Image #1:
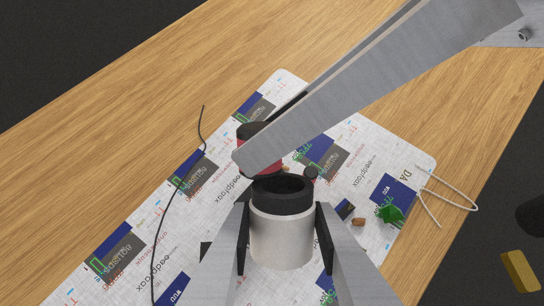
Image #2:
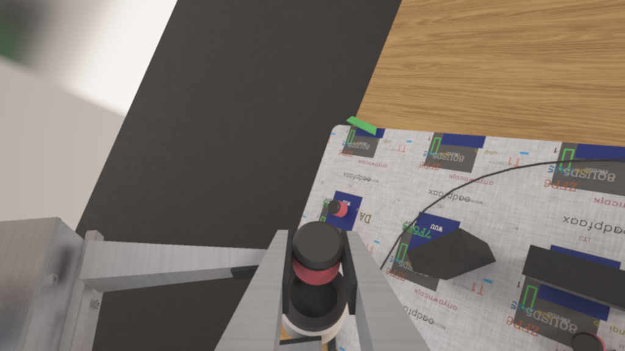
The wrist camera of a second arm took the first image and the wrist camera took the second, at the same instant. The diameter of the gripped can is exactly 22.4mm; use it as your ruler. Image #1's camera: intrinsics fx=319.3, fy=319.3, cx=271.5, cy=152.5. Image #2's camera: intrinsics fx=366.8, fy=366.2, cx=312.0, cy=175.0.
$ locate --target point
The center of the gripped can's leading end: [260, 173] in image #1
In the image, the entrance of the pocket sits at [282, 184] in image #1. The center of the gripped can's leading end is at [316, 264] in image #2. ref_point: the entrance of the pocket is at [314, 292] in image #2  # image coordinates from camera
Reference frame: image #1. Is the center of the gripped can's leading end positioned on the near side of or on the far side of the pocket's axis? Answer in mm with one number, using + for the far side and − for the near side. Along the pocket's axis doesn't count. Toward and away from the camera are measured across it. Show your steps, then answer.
Image #1: leading end at [260, 173], pocket at [282, 184]
Image #2: leading end at [316, 264], pocket at [314, 292]
Let g be the gap along the axis, d the offset away from image #1's camera, and s the offset to the right in image #1
s ≈ -11.4 mm
In image #1 it looks 5.4 mm out along the axis: 0.91 g + 0.41 d + 0.02 s = 5.4
In image #2 it looks -0.3 mm across the axis (right is positive): 0.98 d + 0.21 s = -0.3
Solving: g = 5.2 mm, d = 2.1 mm
So: 2.1

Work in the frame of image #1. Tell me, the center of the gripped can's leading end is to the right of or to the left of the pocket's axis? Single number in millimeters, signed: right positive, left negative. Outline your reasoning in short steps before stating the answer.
Leading end at [260, 173], pocket at [282, 184]
Gap along the axis ≈ 5.1 mm
Pushed straight in, it lands at [260, 182]
Its miss has a component of 21.7 px left
Scale that way ≈ 1.9 px/mm
Offset = 21.7 / 1.9 = 11.4 mm
So: -11.4

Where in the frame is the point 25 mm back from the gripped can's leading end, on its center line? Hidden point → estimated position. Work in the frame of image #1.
[258, 126]

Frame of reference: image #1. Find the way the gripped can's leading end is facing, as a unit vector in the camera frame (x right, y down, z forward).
[0.03, 0.95, 0.32]

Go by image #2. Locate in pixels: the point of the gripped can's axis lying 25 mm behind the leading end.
[318, 242]

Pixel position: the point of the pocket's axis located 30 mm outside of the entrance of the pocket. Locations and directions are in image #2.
[316, 271]

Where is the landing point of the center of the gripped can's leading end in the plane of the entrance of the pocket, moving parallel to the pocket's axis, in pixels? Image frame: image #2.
[315, 268]
